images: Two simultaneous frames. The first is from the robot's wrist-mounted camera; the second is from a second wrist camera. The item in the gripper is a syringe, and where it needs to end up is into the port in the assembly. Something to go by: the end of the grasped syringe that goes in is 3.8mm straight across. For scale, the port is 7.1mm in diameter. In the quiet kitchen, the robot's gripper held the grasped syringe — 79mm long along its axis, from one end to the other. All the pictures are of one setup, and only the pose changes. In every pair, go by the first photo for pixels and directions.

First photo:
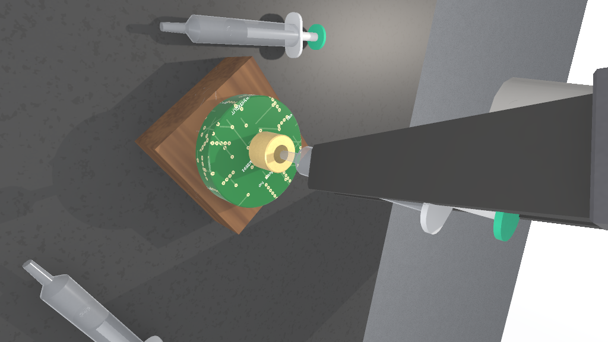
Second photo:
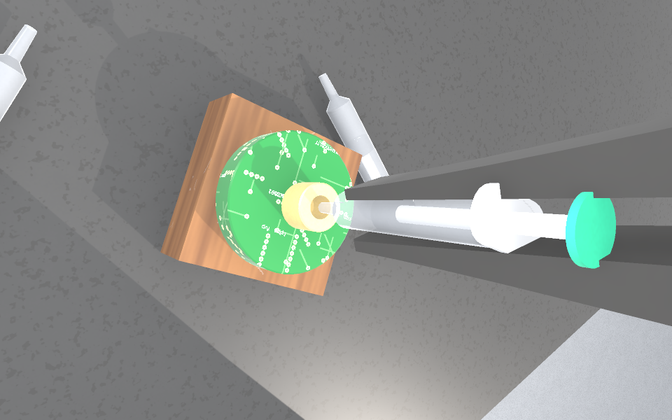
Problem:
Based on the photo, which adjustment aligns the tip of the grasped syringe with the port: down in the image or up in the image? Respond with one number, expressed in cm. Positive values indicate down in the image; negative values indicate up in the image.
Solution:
0.00

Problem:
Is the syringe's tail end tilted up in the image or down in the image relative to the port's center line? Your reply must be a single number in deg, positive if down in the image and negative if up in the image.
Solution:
0.0

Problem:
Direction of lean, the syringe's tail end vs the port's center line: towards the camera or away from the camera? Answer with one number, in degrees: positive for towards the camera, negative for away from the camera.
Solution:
0.0

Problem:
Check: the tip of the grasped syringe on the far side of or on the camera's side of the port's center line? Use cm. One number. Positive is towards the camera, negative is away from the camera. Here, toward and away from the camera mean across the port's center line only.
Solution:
0.00
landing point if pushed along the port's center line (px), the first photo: (281, 154)

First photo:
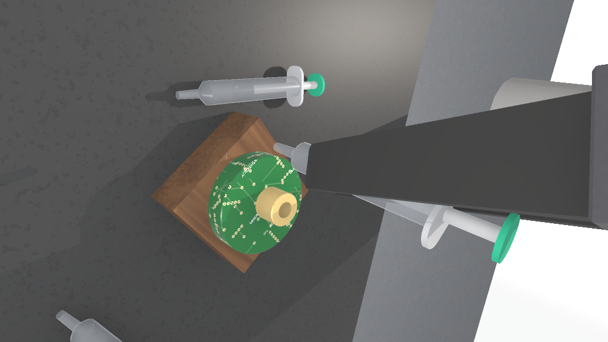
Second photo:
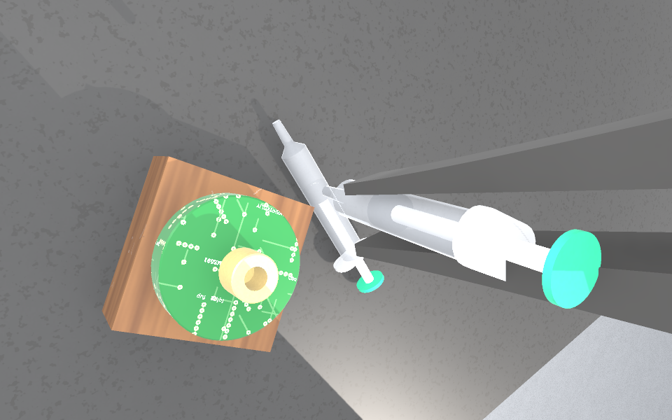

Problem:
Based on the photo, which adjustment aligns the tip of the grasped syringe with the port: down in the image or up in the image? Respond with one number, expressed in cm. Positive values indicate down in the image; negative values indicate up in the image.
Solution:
+2.16

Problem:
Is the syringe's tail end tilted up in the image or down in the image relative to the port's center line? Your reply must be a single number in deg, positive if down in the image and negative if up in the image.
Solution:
+3.0

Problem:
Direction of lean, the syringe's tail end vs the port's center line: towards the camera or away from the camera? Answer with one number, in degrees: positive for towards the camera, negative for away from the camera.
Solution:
-4.7

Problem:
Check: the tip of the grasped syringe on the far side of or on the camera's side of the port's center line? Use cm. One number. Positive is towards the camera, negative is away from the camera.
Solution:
+2.31
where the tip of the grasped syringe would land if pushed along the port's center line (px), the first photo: (265, 143)

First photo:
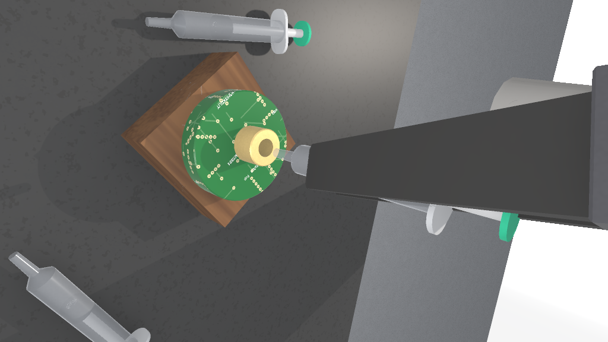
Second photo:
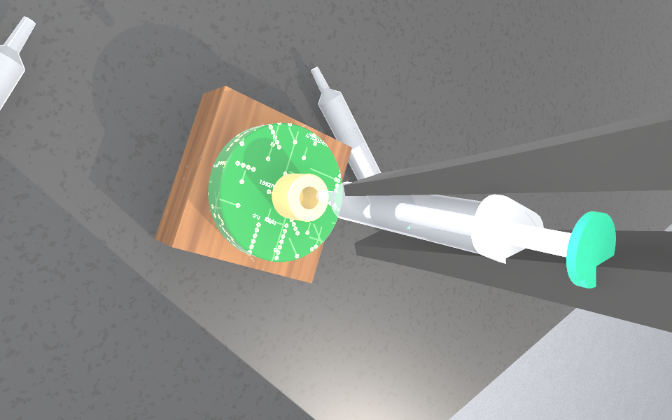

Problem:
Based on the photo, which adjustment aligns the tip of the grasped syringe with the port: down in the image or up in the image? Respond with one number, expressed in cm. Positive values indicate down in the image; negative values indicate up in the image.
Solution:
-0.08

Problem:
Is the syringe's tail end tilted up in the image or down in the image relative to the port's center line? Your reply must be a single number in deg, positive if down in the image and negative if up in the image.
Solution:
+0.2

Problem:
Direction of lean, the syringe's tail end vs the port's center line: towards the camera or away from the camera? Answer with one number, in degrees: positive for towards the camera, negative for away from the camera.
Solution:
-3.7

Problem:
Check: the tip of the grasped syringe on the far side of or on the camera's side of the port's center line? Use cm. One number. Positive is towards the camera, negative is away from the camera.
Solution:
+0.14
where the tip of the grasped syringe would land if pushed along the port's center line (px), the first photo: (262, 149)
